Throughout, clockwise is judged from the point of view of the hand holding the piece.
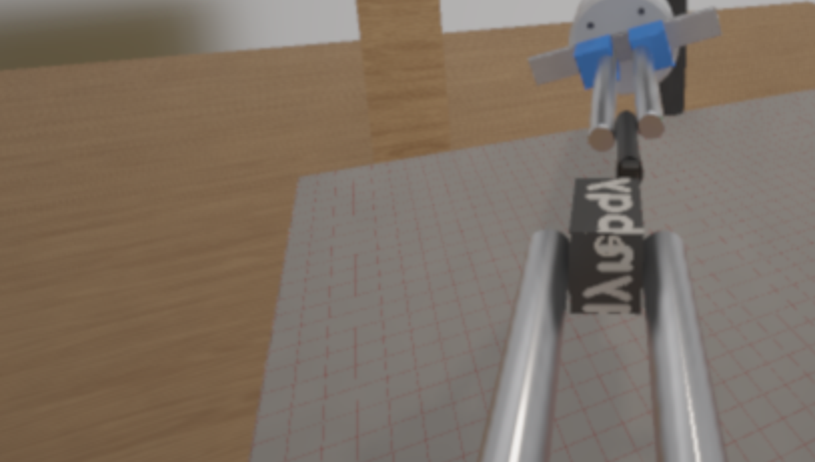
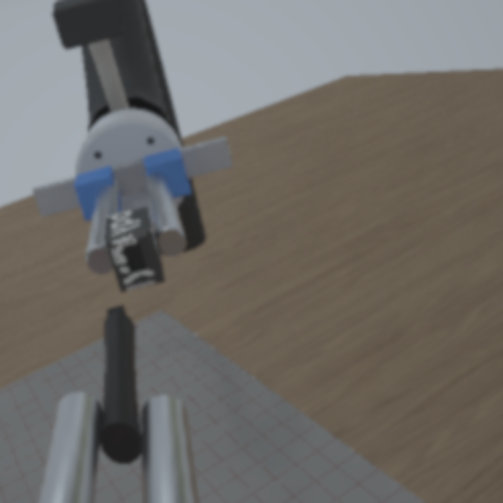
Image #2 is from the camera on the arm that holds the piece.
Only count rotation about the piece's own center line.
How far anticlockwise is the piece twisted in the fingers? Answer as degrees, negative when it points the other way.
18
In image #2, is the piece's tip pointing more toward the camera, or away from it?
away
